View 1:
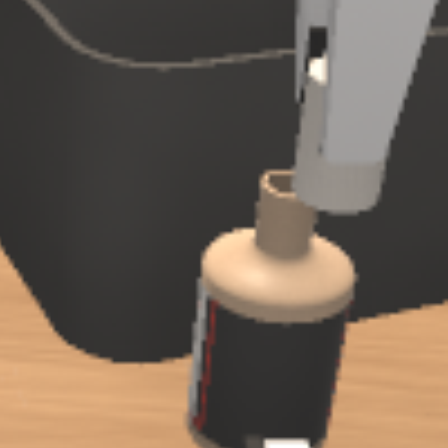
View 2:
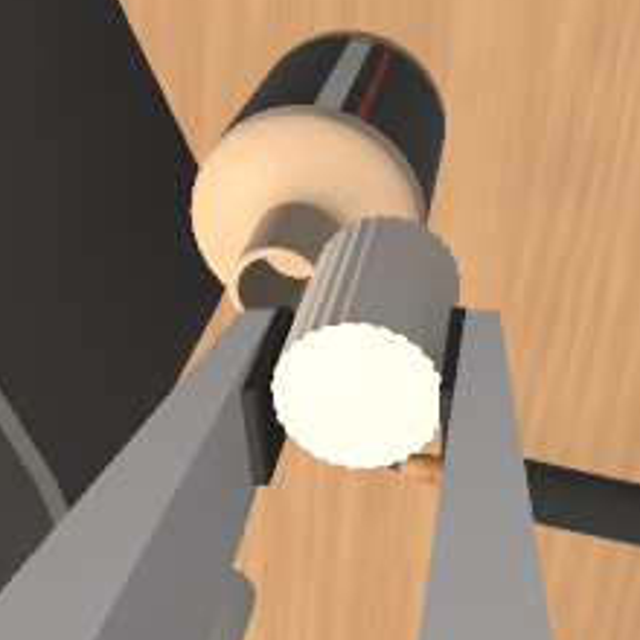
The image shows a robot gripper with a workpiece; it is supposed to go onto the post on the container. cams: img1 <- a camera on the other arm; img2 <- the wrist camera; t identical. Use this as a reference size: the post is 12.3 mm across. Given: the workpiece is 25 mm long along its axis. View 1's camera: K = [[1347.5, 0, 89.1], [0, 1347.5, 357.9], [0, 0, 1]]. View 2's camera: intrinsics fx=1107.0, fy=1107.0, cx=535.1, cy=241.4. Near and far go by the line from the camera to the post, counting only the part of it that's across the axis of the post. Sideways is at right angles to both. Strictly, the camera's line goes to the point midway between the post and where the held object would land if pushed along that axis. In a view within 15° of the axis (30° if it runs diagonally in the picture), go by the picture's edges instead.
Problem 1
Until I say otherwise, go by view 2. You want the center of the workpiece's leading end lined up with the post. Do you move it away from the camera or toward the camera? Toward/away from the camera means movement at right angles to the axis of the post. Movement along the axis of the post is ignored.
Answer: Away

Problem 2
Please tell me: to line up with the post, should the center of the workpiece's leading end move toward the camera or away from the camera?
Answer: Away
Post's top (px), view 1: [290, 183]
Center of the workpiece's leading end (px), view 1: [335, 191]
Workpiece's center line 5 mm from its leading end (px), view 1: [338, 168]
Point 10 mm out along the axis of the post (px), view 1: [297, 139]
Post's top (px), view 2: [276, 291]
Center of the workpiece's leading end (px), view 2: [388, 280]
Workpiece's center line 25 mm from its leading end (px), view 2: [358, 397]
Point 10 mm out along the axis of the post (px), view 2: [259, 331]
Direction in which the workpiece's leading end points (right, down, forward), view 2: [0.00, -0.43, 0.90]
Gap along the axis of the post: 6.6 mm
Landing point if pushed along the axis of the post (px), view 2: [395, 256]
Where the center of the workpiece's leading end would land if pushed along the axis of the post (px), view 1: [330, 220]
